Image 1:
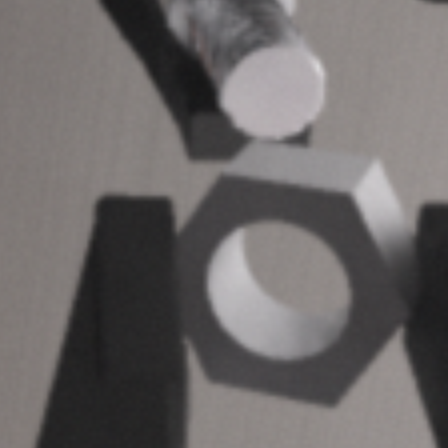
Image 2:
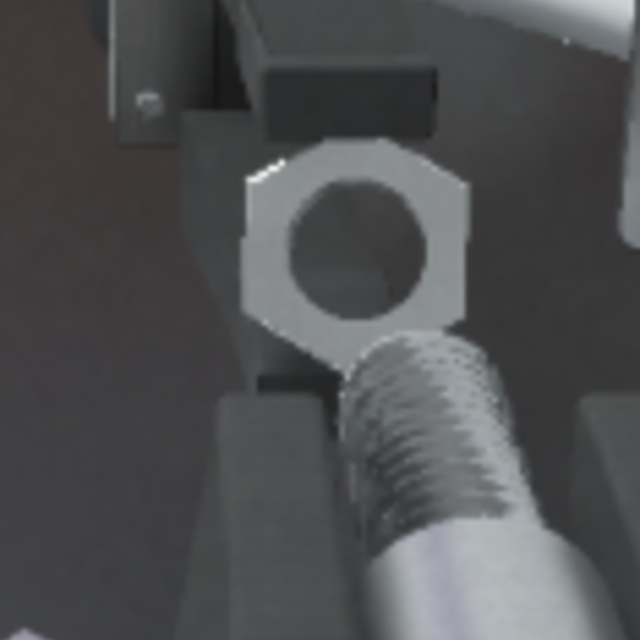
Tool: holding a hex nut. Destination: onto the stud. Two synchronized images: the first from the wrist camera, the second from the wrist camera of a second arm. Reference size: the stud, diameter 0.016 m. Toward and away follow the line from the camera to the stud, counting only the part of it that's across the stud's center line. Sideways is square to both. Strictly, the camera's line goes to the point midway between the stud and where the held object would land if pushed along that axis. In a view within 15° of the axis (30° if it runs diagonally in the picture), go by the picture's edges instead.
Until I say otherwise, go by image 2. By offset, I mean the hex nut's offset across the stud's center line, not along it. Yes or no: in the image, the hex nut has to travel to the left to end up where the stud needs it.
No
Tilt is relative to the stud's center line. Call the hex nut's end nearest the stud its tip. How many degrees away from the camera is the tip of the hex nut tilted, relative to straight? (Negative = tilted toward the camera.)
-27.5°
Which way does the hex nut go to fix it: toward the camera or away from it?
Toward the camera, 4 mm.
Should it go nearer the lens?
Yes
